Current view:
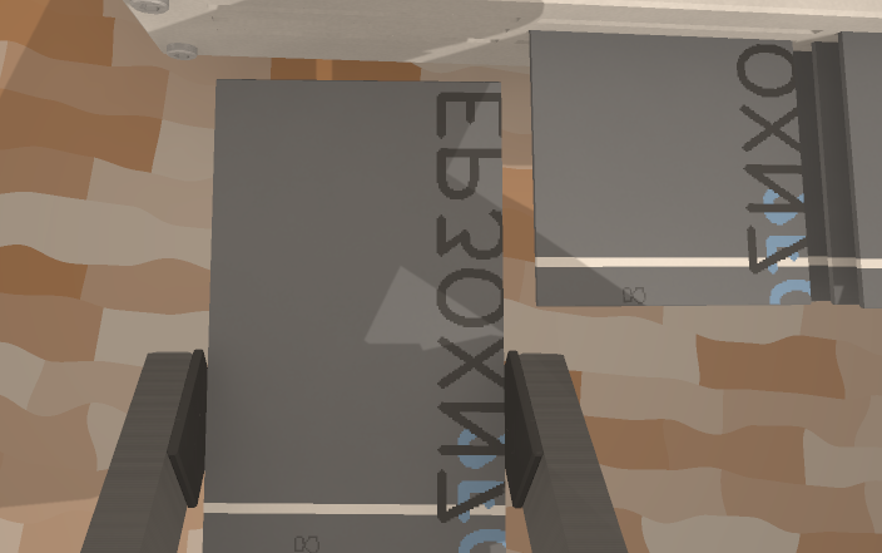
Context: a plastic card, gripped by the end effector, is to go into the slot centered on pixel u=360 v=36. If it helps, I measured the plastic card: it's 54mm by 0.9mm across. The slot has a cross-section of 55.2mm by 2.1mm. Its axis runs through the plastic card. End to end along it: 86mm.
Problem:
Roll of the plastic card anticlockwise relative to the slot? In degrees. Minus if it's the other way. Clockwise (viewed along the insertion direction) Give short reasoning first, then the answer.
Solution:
Across its tip, its midline runs from (223, 79) to (493, 82)
Matched to the slot, that would run from (221, 76) to (489, 85)
So it's rolled about 5° anticlockwise
So: 5

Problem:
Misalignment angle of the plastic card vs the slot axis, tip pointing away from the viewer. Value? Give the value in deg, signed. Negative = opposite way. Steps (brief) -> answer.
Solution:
If it were straight, the plastic card would be seen about 75° from end-on
It's seen about 76° from end-on
Its tail end leans 76 - 75 = 1° away from the viewer, so its tip points toward the viewer
So: -1

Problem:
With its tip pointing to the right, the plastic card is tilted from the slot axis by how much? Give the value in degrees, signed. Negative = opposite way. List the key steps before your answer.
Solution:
Tip at (358, 80)
50 mm back along its center line: (356, 349)
If it were straight, that would be at (357, 350)
The difference has a component of 1.3 px to the left
At about 5.48 px/mm, that's 1.3 / 5.48 = 0.2 mm
Its tail end leans asin(0.2 / 50) = 0° that way
So: 0

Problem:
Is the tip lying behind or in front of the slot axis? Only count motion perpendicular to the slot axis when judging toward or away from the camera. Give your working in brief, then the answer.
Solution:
Tip at (358, 80), slot at (360, 36)
Gap along the axis ≈ 9.6 mm
Pushed straight in, it lands at (359, 31)
Its miss has a component of 4.5 px toward the viewer
Scale that way ≈ 1.78 px/mm
Offset = 4.5 / 1.78 = 2.5 mm
So: In front
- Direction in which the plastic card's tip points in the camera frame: [0.01, -1.00, 0.08]
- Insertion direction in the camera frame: [0.00, -0.99, 0.10]
